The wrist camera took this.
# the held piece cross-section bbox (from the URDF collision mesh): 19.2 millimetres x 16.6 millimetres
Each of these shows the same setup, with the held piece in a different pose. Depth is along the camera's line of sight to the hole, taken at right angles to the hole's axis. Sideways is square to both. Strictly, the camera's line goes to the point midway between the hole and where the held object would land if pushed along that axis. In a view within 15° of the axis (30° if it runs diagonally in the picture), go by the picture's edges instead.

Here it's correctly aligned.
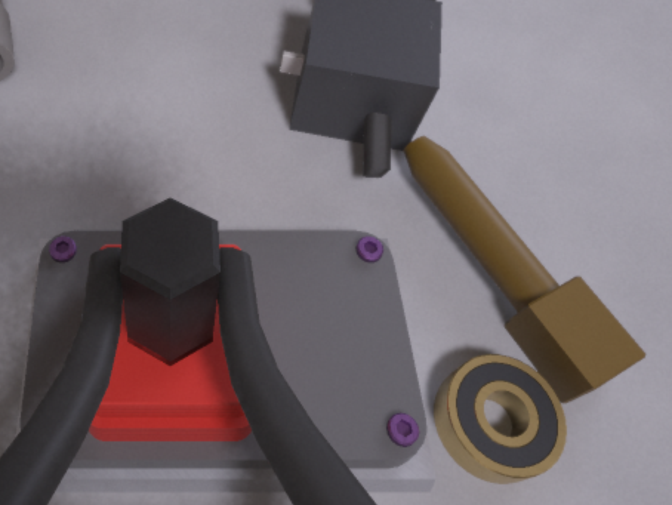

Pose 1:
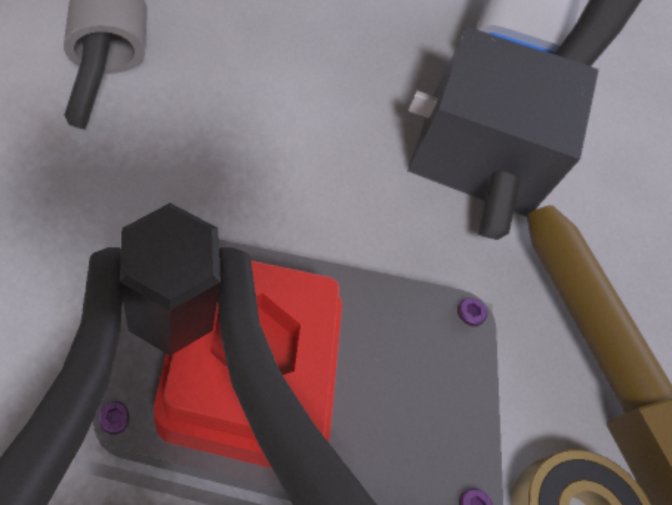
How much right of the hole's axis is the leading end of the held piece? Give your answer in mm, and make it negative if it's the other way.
-17.6

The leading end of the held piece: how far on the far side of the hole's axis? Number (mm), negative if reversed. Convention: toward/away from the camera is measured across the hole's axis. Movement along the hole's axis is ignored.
2.5

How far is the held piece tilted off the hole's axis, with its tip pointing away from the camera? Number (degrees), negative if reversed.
6

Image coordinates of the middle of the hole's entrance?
(255, 337)

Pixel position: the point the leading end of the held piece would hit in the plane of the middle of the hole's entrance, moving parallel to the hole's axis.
(170, 313)

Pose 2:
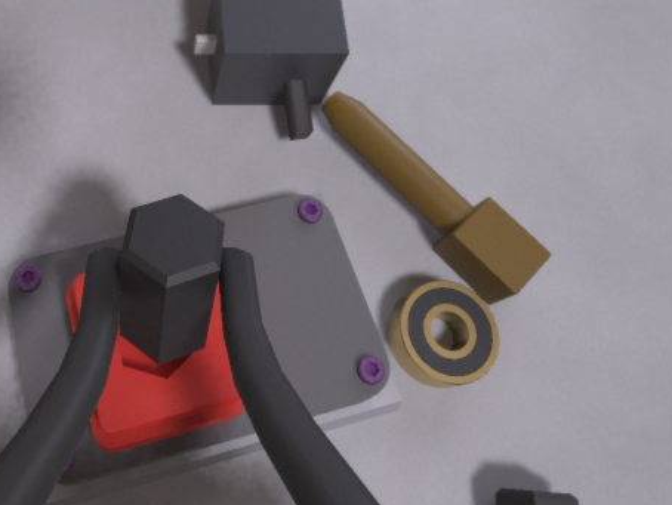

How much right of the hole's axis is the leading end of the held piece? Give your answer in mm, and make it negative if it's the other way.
1.5

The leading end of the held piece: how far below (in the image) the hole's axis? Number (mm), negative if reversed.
1.1

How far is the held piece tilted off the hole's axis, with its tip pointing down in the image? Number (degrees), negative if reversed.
13

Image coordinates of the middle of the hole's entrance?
(156, 333)

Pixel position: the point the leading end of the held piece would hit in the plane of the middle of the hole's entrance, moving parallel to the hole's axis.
(163, 338)

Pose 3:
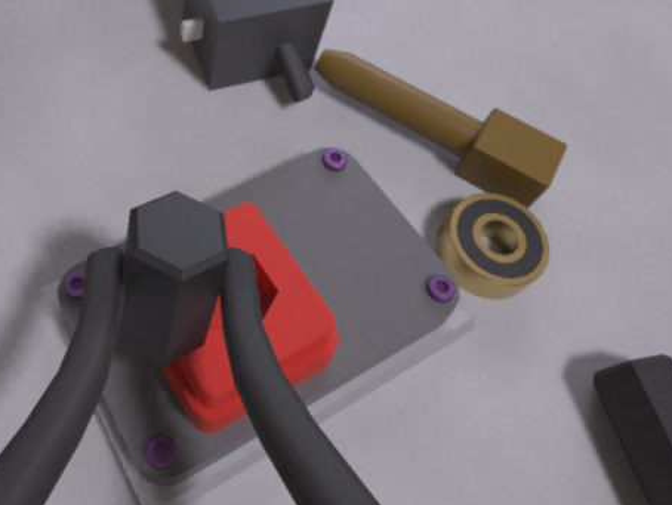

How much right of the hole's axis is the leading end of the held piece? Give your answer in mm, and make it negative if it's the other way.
-14.0

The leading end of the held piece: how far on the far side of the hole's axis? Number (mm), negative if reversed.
-9.8

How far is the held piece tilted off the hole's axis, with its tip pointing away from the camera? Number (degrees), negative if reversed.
-10

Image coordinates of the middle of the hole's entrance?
(231, 290)

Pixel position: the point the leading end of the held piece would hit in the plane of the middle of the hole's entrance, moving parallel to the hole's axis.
(159, 330)

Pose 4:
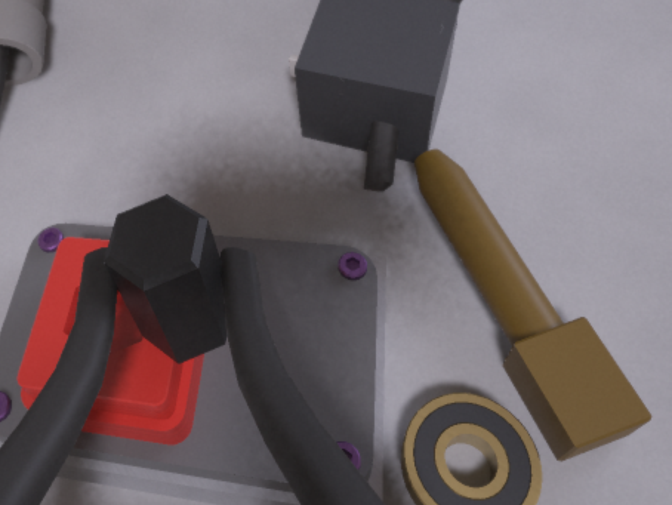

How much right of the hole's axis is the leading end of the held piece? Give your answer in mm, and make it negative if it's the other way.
13.9

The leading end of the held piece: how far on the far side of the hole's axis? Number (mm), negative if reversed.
-10.0

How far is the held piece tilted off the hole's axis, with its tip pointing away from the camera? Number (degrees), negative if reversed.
-3

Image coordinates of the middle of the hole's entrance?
(107, 313)

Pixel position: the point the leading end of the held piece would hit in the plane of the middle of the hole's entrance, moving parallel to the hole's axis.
(189, 321)

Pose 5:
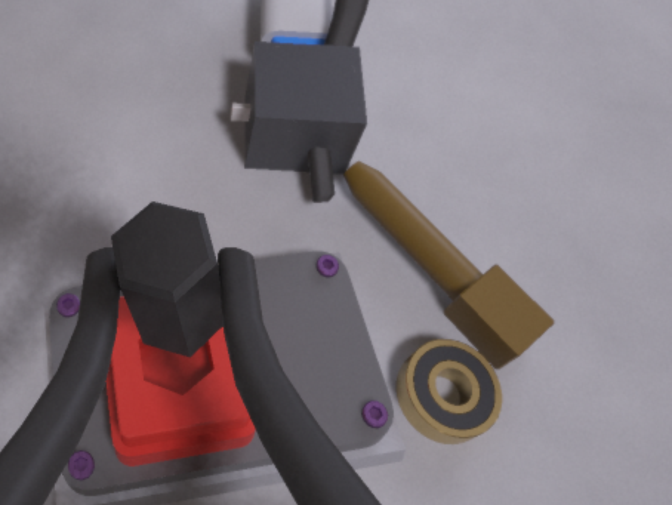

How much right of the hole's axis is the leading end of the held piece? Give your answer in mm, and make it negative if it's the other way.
0.8

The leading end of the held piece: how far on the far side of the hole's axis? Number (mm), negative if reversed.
-4.1

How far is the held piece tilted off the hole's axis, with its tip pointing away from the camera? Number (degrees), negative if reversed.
2

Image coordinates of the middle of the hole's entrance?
(175, 354)

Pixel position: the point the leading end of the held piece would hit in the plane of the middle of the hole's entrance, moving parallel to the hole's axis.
(178, 371)
